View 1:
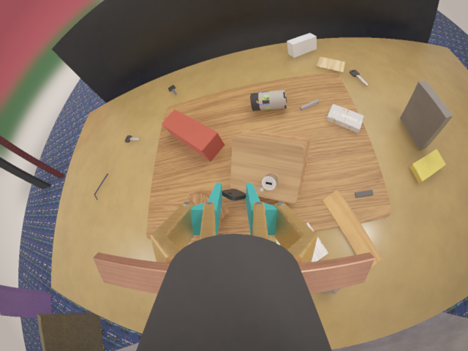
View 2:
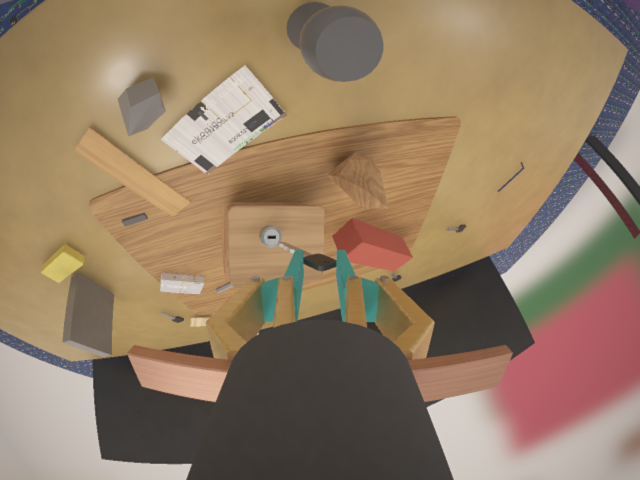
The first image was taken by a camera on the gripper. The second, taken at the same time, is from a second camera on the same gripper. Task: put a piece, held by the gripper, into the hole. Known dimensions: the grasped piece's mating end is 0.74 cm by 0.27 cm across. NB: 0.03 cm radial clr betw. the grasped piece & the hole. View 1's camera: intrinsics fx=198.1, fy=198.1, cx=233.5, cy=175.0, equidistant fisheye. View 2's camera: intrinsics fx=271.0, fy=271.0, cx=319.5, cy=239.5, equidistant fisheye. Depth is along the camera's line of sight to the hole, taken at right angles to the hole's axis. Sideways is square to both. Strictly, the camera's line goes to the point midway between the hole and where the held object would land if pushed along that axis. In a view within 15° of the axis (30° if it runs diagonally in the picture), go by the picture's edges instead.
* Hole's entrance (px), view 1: (268, 183)
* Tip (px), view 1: (263, 188)
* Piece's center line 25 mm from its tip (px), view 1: (247, 191)
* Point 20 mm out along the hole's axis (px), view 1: (264, 189)
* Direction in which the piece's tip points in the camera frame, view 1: [0.74, -0.07, 0.67]
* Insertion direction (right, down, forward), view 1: [0.41, -0.33, 0.85]
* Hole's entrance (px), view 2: (271, 237)
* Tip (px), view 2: (278, 243)
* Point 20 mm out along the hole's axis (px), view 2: (278, 241)
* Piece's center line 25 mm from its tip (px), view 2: (301, 253)
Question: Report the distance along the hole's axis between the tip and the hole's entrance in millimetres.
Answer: Hard to tell from this far: about 10 to 35 mm. A closer look would help.
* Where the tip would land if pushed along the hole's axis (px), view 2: (272, 239)
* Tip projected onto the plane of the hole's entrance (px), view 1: (268, 182)
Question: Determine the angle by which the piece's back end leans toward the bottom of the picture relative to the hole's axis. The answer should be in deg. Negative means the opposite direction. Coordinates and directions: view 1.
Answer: -10.0
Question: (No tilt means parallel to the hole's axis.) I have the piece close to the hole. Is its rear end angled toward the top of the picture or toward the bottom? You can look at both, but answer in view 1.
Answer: Top
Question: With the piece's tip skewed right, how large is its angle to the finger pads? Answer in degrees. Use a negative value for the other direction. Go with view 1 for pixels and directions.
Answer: 47.9
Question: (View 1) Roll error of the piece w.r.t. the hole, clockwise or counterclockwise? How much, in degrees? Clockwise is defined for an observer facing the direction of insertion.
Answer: Unclear from this view: probably between 23.0° clockwise and 5.0° counterclockwise. I'd look again from closer, or from another side.
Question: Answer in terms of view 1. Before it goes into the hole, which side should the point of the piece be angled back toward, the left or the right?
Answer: It should be angled back toward the left.
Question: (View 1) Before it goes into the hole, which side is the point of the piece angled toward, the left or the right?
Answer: It's angled toward the right.
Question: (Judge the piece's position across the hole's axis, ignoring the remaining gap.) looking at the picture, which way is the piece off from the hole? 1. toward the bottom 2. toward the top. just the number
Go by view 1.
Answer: 2
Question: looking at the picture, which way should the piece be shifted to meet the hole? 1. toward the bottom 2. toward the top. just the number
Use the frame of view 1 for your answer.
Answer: 1
